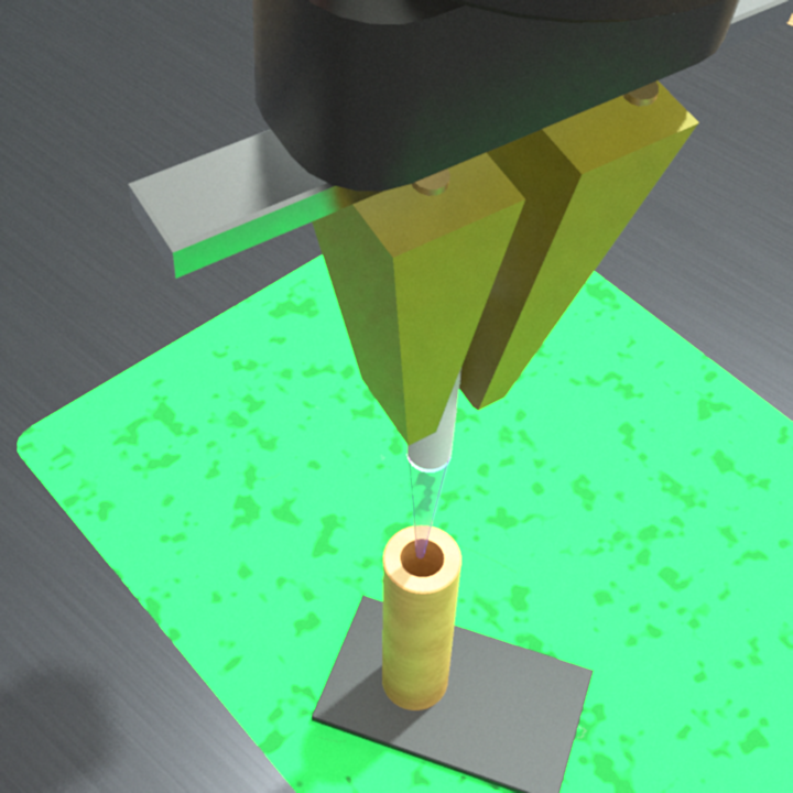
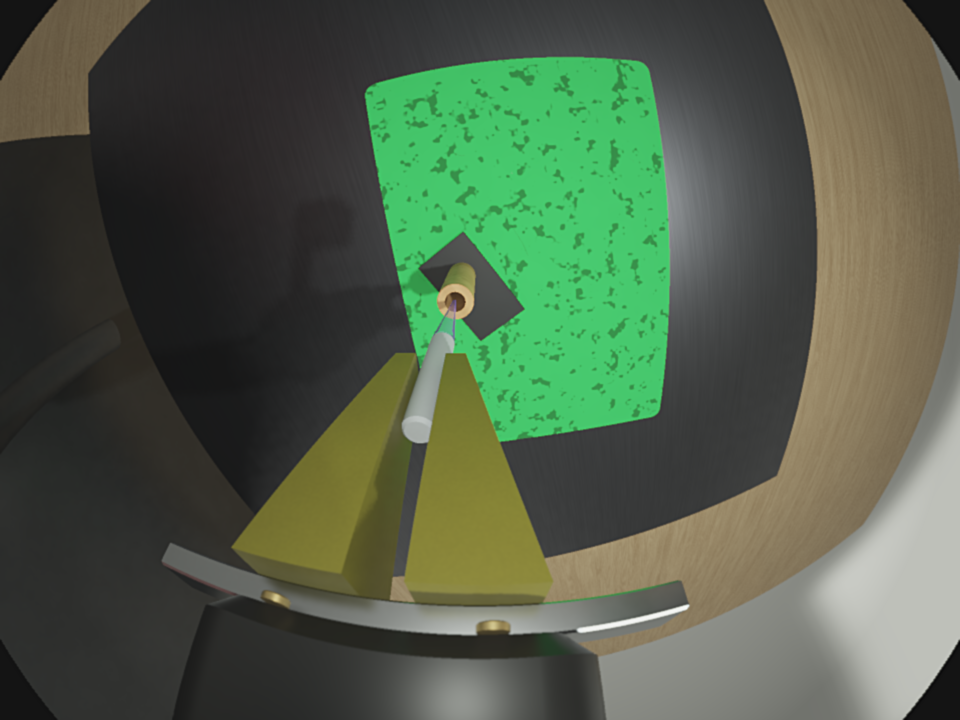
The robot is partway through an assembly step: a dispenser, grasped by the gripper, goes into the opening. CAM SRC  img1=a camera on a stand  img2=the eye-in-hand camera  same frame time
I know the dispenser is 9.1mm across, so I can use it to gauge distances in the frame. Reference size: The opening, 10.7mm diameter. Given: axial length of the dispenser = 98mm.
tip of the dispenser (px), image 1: (420, 554)
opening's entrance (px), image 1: (422, 558)
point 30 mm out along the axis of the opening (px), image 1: (426, 488)
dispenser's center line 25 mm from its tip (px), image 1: (424, 503)
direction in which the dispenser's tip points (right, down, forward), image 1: [-0.02, 0.56, 0.83]
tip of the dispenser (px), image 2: (454, 301)
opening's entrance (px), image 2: (455, 301)
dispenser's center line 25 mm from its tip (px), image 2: (448, 320)
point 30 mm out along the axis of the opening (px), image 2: (450, 321)
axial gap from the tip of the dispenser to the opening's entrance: 1.1 mm
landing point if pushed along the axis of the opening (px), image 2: (454, 301)
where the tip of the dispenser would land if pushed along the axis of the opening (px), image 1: (420, 557)
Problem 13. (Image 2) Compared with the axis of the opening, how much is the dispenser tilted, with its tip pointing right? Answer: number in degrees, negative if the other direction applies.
1
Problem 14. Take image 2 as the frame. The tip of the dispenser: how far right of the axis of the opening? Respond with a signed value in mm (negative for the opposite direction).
-0.4
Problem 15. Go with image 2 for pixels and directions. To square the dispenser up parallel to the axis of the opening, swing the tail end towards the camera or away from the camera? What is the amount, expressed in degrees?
towards, 4°
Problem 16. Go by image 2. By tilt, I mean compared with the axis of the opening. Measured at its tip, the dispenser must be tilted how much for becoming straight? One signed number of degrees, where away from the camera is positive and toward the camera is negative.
+4°
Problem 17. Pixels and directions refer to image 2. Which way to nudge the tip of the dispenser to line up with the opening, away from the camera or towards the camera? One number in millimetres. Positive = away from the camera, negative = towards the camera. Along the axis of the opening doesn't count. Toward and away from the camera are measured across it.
0.4
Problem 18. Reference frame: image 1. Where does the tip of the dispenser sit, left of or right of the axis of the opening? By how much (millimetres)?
left, 0.5 mm
